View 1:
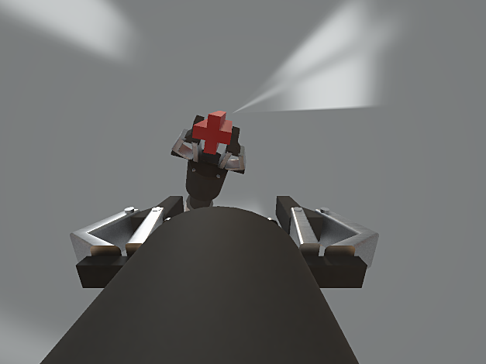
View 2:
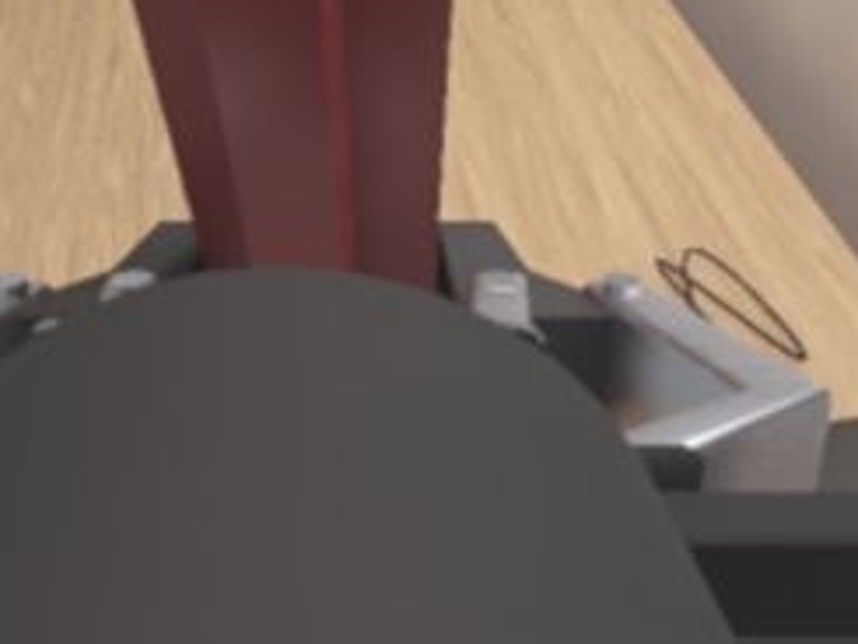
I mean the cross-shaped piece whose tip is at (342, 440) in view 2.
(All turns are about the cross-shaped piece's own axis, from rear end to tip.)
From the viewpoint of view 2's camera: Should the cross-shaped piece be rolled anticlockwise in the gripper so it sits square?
Yes
